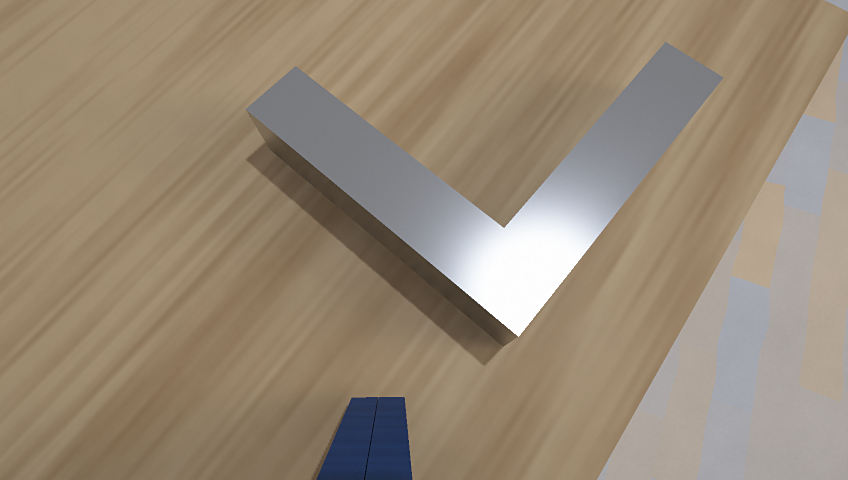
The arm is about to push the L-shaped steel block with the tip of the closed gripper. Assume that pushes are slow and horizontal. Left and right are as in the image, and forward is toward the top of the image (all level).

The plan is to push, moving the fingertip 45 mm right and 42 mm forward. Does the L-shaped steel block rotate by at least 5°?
Yes.

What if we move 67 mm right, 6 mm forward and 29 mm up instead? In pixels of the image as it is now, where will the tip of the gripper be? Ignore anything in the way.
(736, 373)
